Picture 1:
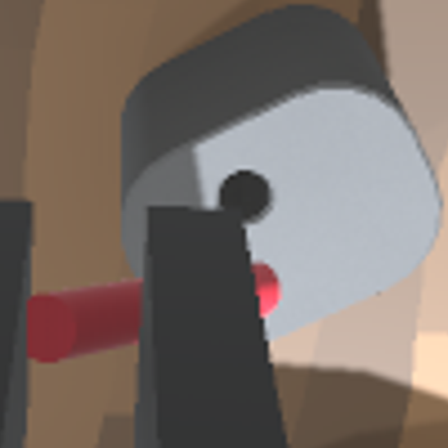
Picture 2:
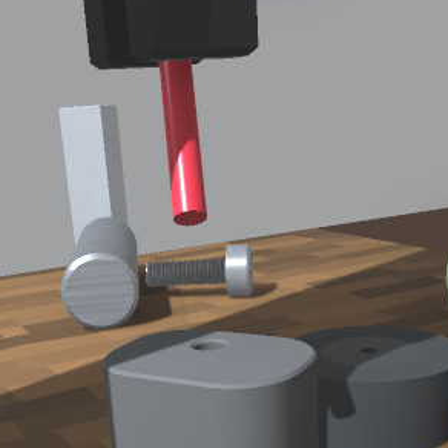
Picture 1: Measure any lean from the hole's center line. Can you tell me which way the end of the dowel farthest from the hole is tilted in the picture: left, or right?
Left
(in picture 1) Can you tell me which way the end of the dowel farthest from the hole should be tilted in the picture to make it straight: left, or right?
Right
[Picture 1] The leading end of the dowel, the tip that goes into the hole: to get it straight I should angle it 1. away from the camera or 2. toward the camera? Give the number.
2
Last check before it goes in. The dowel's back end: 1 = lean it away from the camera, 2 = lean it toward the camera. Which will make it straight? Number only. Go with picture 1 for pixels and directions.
1
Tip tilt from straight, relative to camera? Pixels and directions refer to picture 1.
24° away from the camera.
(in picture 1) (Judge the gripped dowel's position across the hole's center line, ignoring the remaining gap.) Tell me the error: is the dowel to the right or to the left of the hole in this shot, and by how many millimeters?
To the left, 0.9 millimeters
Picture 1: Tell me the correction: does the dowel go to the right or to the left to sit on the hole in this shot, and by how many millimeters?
To the right, 0.9 millimeters
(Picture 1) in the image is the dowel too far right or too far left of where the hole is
too far left
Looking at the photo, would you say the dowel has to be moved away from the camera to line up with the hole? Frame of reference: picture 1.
No
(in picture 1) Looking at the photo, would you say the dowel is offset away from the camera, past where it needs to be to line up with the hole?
Yes
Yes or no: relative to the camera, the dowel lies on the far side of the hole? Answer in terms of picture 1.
Yes
